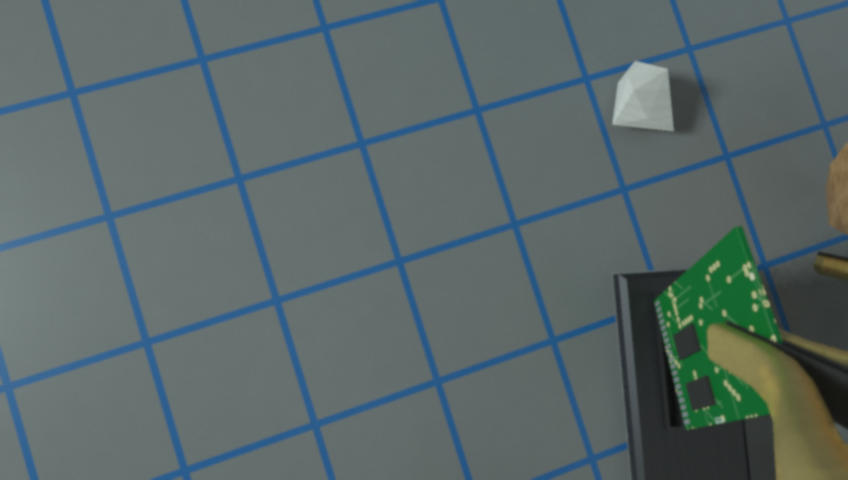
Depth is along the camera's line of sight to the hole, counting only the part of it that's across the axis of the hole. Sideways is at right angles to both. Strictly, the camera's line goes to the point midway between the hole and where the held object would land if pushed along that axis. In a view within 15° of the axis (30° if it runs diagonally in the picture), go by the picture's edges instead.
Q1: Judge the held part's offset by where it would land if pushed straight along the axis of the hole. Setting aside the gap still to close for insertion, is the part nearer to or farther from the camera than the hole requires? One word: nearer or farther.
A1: nearer
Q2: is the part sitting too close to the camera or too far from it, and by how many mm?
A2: too close to the camera, 2.8 mm
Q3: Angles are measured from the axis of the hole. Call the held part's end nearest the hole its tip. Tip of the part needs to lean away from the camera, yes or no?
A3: No
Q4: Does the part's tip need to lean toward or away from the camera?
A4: It needs to lean toward the camera.
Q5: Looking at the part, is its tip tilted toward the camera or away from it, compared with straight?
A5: away
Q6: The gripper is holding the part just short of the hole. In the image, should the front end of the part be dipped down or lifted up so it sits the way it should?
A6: up
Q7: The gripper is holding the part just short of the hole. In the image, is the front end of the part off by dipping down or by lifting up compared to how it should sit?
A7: down
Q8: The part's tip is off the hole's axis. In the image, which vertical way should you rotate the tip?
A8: Up
